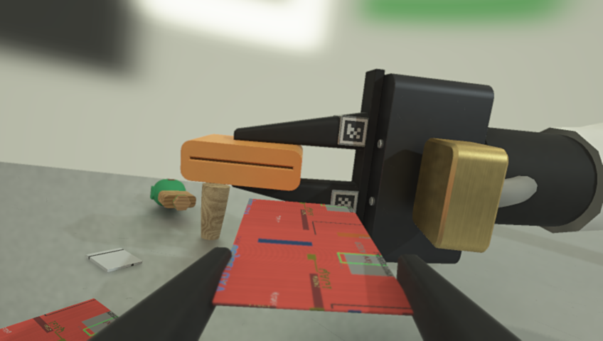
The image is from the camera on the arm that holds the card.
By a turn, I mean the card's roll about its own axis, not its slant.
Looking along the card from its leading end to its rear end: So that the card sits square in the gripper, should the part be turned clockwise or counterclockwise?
Clockwise
